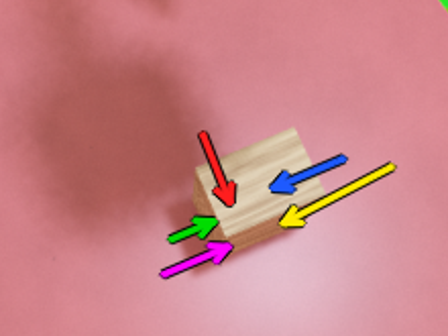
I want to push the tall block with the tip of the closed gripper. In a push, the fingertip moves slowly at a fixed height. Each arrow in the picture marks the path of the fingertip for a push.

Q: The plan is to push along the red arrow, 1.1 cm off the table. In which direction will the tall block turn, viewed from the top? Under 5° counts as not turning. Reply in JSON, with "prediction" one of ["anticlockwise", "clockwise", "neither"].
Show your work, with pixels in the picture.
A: The push goes from (202, 134) to (230, 202).
In the picture, it goes mostly down.
The center of mass is at (253, 197). Projected to the push's height, it's at (249, 207).
The push's line passes left of the center of mass.
Pushing down, left of the center of mass, turns it counterclockwise.
Answer: {"prediction": "anticlockwise"}
